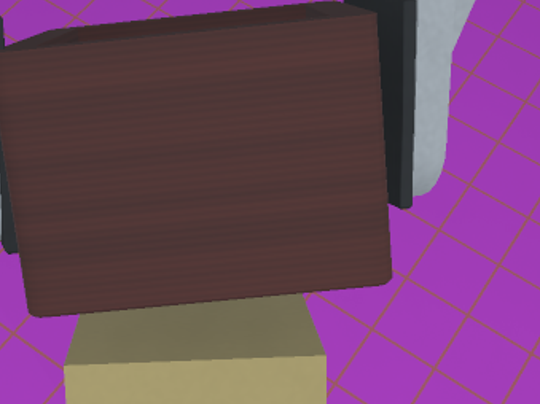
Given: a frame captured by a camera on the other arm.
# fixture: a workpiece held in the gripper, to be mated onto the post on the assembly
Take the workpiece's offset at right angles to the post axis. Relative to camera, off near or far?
Near

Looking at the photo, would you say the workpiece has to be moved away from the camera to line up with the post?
Yes

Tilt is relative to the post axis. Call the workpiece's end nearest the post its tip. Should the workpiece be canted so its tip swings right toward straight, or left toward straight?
Left

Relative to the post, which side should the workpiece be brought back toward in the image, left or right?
Left
